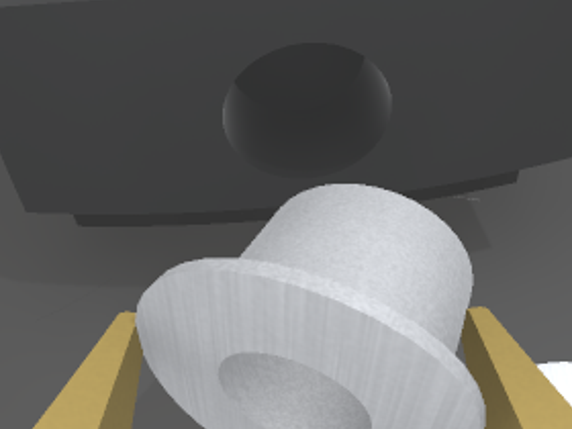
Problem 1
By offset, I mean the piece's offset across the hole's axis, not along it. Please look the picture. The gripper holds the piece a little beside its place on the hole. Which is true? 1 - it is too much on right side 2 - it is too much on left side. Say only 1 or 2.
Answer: 1

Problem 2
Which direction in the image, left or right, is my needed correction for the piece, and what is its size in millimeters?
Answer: Left, 3.5 mm

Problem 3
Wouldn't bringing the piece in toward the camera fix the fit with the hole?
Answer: Yes

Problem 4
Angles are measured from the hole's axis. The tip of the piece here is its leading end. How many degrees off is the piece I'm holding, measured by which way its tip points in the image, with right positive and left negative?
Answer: 27°

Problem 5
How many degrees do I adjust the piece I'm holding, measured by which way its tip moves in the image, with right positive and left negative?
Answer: -27°

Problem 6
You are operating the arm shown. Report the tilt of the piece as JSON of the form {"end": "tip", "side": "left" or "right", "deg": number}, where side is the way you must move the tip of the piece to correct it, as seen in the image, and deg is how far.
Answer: {"end": "tip", "side": "left", "deg": 27}

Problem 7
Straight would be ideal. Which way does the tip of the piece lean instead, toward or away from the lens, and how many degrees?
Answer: Away from the lens, 15°

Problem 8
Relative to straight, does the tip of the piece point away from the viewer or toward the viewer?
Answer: away

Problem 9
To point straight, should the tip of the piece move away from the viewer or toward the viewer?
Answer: toward
